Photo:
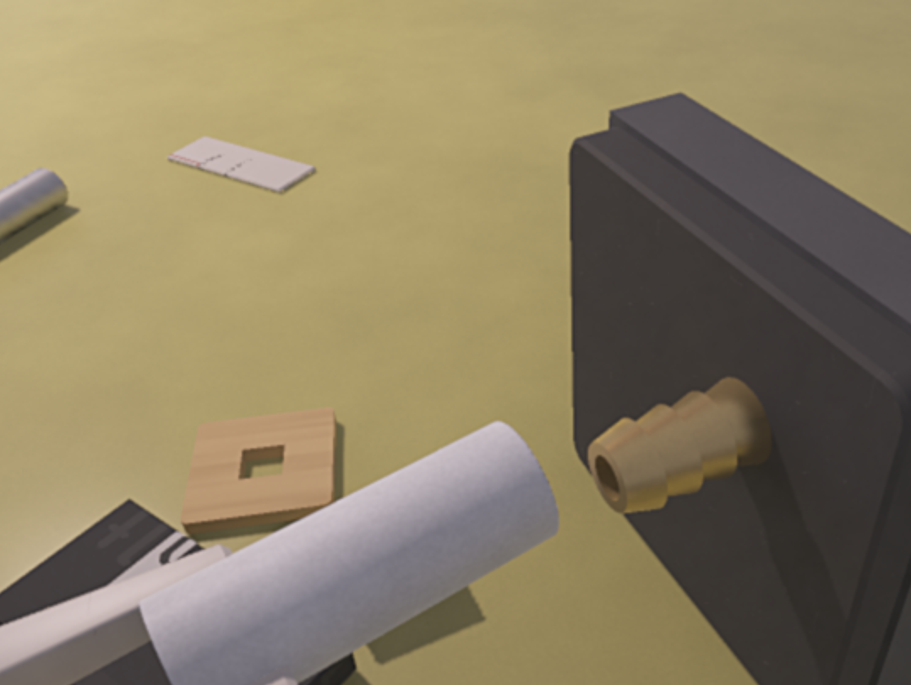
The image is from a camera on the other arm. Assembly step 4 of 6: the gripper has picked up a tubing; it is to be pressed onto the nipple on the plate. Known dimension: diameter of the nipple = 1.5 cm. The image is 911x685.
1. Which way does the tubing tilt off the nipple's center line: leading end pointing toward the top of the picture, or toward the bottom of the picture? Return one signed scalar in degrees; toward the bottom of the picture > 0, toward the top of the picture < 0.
-6

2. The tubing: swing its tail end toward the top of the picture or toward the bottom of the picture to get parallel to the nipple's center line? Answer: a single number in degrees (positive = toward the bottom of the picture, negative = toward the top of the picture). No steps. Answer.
-6

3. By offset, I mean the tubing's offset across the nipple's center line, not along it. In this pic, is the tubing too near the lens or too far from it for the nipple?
Too far

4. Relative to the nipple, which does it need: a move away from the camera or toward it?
toward

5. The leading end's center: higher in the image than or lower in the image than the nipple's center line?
higher
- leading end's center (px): [525, 478]
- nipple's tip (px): [607, 477]
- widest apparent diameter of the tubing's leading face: 128 px
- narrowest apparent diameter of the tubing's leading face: 38 px
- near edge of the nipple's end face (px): [620, 472]
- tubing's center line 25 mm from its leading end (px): [376, 558]
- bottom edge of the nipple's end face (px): [621, 513]
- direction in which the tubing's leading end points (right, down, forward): [0.83, -0.40, 0.39]
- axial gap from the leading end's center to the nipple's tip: 11.7 mm
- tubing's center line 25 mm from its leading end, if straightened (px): [368, 541]
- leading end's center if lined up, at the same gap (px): [539, 506]
